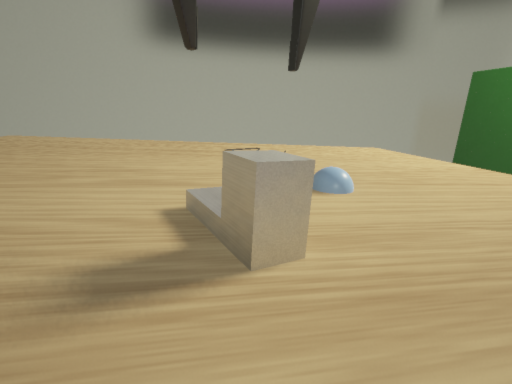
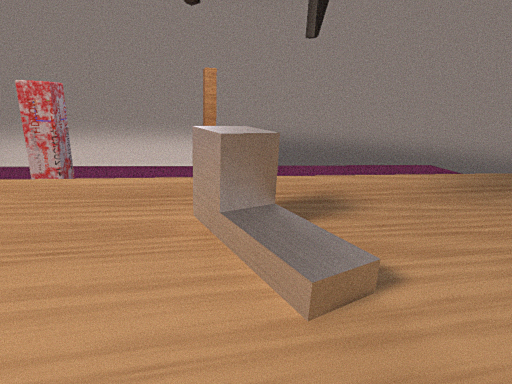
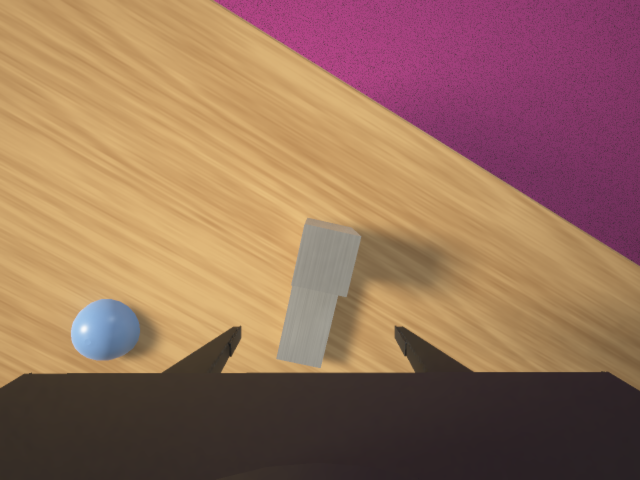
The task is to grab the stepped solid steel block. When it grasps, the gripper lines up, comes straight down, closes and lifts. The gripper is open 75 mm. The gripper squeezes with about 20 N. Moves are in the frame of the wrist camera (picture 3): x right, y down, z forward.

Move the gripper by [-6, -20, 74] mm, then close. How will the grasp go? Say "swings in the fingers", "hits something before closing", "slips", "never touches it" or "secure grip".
secure grip

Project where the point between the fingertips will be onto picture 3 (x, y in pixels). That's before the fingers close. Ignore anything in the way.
[311, 274]
